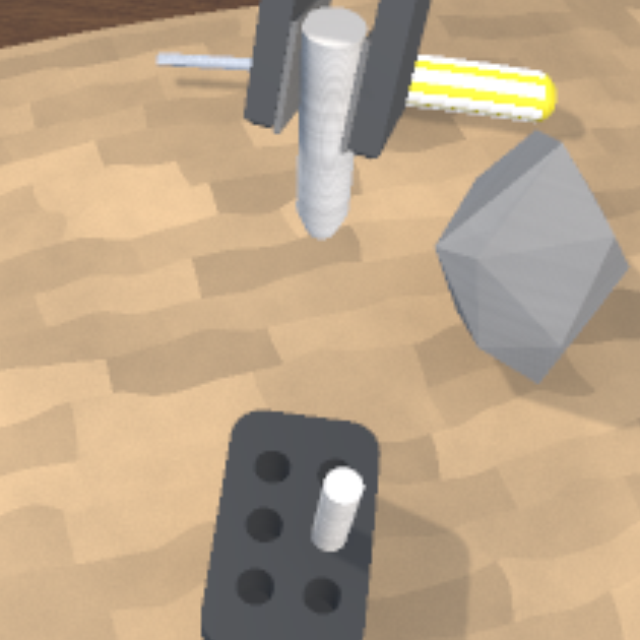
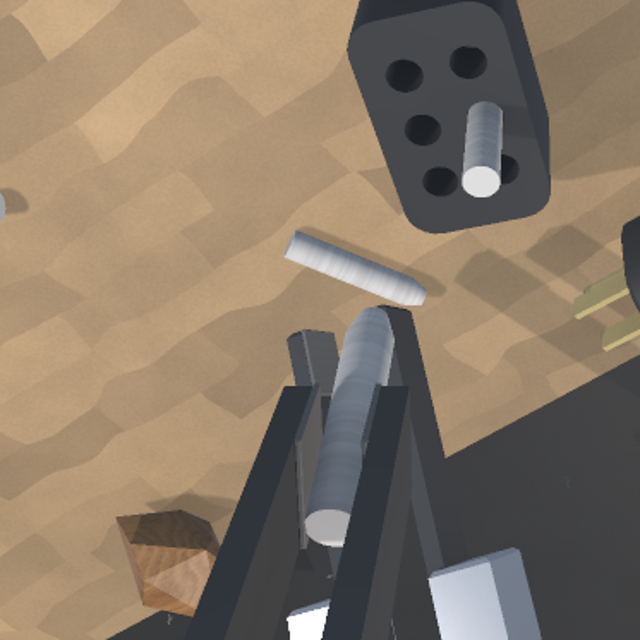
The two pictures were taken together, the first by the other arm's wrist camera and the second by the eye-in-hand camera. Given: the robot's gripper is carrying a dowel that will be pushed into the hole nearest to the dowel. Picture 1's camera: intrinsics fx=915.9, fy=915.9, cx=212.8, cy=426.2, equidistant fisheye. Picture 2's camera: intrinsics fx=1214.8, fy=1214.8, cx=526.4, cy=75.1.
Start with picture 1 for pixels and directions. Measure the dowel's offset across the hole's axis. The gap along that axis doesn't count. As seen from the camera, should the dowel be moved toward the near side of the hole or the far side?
near
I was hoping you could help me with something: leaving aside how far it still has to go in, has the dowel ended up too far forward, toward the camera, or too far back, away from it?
back
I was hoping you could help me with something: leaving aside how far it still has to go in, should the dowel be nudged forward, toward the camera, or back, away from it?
forward
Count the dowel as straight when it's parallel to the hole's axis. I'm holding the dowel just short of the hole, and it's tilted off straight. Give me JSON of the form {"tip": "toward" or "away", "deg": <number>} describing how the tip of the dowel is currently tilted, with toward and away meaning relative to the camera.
{"tip": "away", "deg": 3}
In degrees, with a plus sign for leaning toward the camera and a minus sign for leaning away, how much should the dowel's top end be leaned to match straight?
-3°
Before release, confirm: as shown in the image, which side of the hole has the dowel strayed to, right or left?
Right
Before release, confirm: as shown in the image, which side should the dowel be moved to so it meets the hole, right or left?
Left
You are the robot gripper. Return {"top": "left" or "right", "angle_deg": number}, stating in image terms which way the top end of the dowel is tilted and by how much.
{"top": "left", "angle_deg": 2}
